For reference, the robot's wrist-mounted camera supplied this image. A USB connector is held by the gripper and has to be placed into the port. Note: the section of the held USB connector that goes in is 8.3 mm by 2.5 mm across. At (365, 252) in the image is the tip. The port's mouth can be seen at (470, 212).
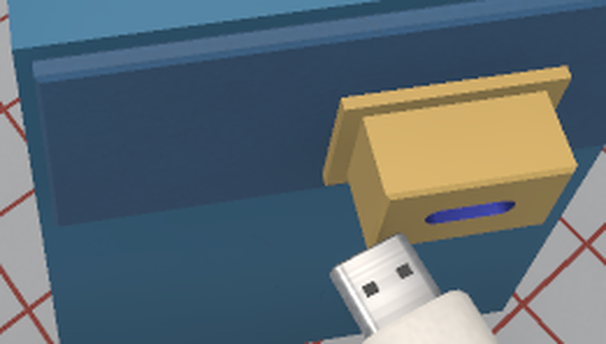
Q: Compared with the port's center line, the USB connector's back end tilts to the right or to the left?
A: right
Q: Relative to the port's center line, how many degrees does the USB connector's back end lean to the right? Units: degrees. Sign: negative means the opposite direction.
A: 17
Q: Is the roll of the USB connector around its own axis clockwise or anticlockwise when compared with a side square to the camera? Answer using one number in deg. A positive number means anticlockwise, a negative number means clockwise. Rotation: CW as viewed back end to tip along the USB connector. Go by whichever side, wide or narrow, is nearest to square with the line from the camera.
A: -18
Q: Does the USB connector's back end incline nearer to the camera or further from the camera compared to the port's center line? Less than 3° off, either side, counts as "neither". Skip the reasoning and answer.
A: further
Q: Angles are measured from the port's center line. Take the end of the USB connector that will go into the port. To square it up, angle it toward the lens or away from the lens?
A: Away from the lens
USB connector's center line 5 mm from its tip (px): (395, 301)
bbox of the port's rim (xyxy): [424, 200, 515, 223]
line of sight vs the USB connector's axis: 76°
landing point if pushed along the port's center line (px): (362, 238)
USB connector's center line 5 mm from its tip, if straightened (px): (380, 306)
